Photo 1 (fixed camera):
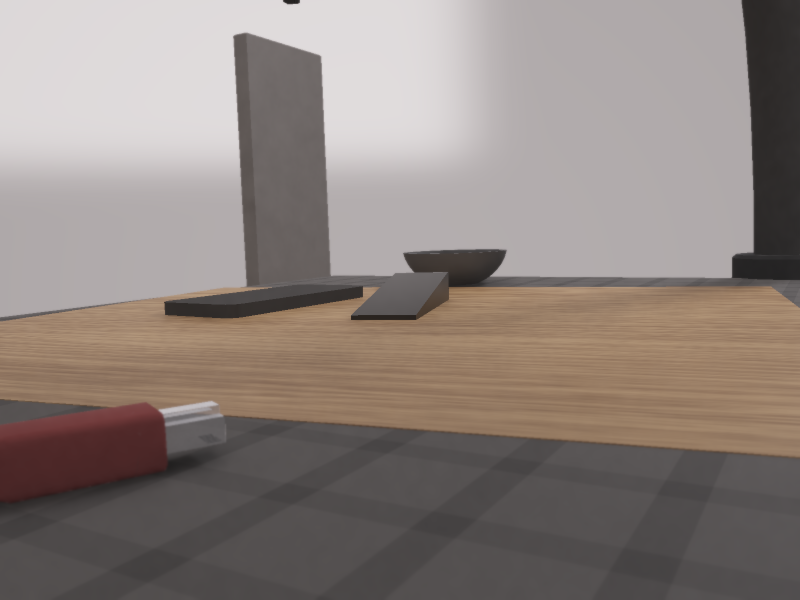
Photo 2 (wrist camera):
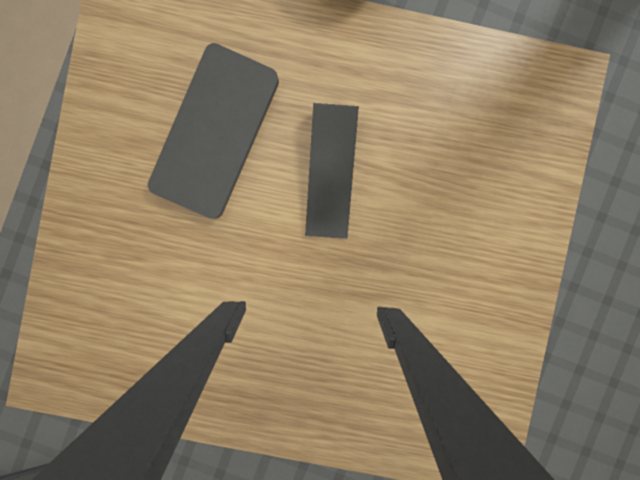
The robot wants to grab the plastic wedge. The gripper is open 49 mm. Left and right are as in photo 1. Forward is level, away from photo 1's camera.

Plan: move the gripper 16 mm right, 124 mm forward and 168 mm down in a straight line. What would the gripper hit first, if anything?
The plastic wedge
